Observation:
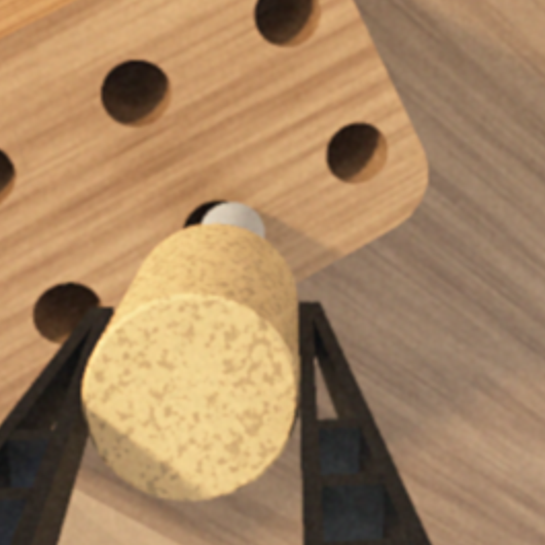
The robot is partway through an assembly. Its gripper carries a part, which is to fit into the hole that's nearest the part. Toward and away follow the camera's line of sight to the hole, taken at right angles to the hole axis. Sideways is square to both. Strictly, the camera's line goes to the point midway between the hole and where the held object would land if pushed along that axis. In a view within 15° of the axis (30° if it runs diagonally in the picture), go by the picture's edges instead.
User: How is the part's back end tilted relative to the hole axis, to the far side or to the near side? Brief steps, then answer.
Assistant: Tip at [232, 234]
50 mm back along its center line: [214, 305]
If it were straight, that would be at [289, 352]
The difference has a component of 69.2 px to the near side
At about 6.23 px/mm, that's 69.2 / 6.23 = 11.1 mm
Its back end leans asin(11.1 / 50) = 13° that way, so its tip points to the far side
=> near side
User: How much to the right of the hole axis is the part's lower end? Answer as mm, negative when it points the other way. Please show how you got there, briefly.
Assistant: Tip at [232, 234], hole at [215, 231]
Gap along the axis ≈ 2.9 mm
Pushed straight in, it lands at [229, 228]
Its miss has a component of 13.9 px right
Scale that way ≈ 5.4 px/mm
Offset = 13.9 / 5.4 = 2.6 mm
=> 2.6
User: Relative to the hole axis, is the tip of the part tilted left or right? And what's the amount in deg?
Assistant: right, 8°
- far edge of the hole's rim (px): [228, 259]
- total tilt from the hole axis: 15°
